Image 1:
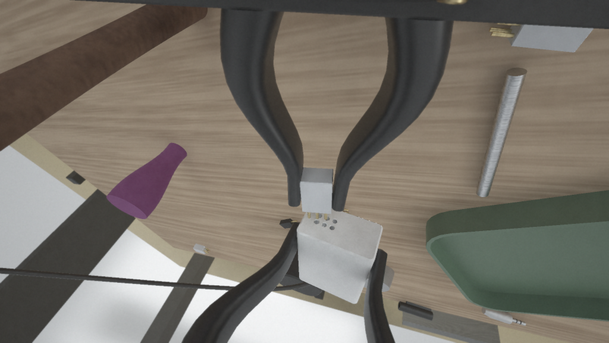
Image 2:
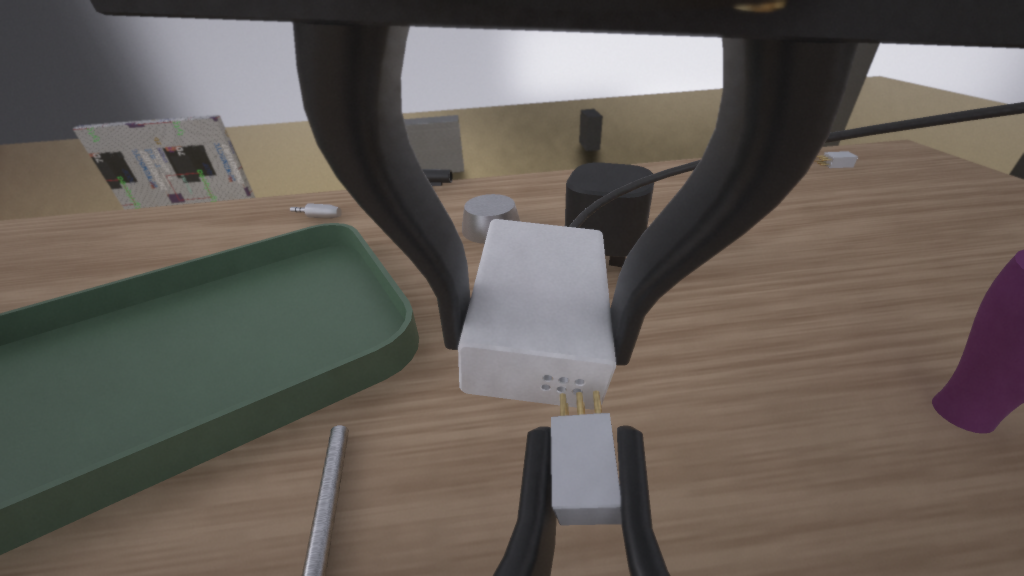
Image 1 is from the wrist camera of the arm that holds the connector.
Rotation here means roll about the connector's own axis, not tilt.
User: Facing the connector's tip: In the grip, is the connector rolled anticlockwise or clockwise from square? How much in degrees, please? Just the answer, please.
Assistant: 1° anticlockwise

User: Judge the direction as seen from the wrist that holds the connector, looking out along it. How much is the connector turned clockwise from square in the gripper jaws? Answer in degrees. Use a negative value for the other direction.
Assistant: 1
